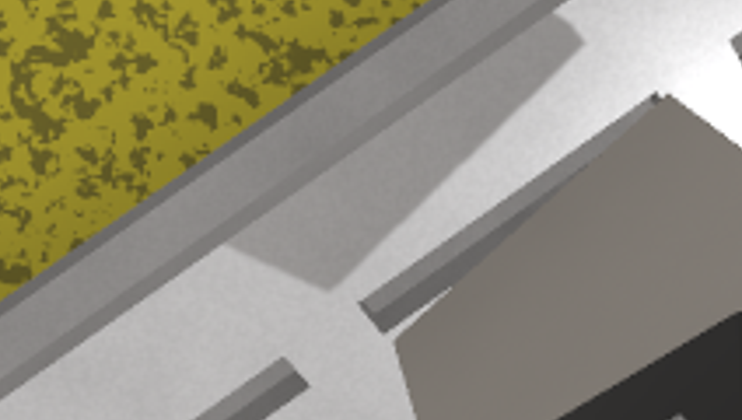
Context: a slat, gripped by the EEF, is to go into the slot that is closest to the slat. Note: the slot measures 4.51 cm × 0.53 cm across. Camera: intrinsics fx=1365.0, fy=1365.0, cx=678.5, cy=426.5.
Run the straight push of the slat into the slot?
No. Tilt the slat's rear end 3° right, pivoting on its tip. Roll it 8° clockwise, as seen from its rear end. Shift the slat 2 mm down in the image. Then push it straight in.
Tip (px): [537, 226]
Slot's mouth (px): [519, 213]
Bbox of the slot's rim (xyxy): [356, 91, 677, 335]
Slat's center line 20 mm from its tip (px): [575, 283]
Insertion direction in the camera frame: [-0.33, -0.42, 0.84]
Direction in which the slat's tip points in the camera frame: [-0.29, -0.42, 0.86]
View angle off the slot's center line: 22°
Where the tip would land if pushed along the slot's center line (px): [515, 199]
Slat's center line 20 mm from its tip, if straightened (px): [585, 284]
